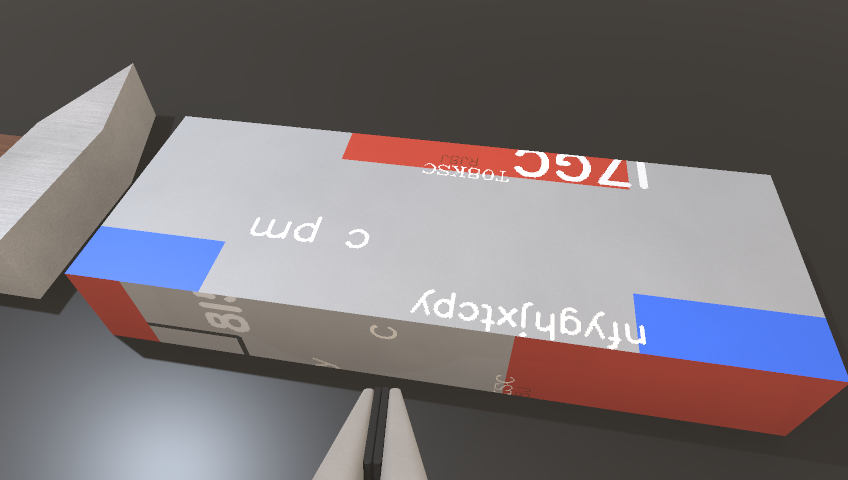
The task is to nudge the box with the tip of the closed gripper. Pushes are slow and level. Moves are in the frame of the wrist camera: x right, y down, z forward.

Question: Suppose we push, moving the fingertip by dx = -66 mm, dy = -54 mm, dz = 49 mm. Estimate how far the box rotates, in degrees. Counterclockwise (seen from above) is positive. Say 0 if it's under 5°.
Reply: -18
